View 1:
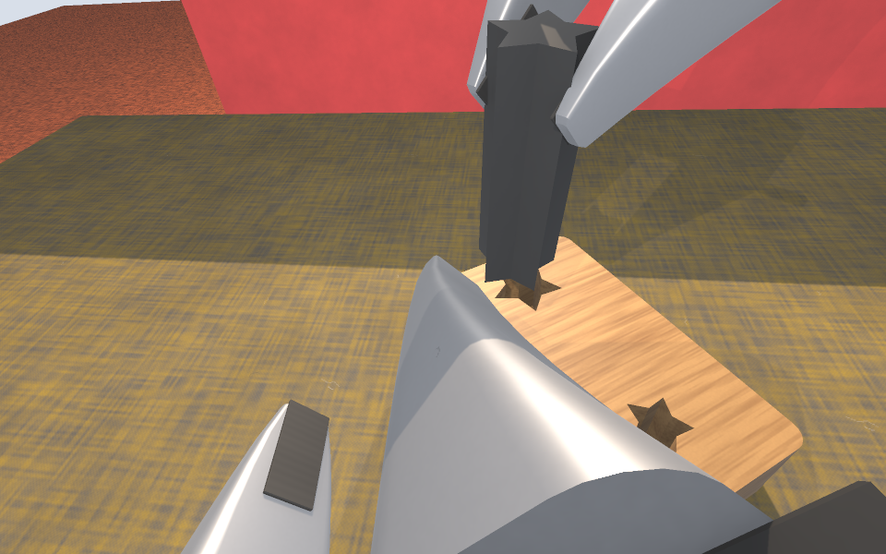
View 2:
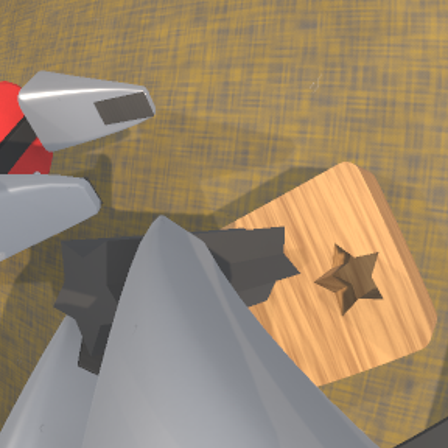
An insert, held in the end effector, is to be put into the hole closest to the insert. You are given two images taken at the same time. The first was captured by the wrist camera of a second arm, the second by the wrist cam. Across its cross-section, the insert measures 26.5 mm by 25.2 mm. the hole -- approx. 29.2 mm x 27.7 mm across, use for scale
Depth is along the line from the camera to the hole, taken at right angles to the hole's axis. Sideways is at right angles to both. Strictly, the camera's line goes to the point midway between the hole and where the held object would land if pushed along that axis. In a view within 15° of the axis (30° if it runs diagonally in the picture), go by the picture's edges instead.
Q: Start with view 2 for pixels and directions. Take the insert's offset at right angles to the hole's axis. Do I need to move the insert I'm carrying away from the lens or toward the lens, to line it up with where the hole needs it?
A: I need to move it toward the lens.

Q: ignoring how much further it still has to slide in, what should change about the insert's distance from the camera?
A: make it closer

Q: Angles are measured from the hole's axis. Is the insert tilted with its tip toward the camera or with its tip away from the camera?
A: It's tilted 5° with its tip toward the camera.

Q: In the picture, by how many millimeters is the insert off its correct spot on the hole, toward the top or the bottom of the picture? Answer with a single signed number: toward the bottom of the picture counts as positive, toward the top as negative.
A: -15.5 mm

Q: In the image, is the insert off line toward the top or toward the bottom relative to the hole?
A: Toward the top

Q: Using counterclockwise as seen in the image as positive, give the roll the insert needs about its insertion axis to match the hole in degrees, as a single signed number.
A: -13

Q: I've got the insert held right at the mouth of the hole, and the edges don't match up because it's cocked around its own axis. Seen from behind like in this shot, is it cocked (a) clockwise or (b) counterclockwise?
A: b
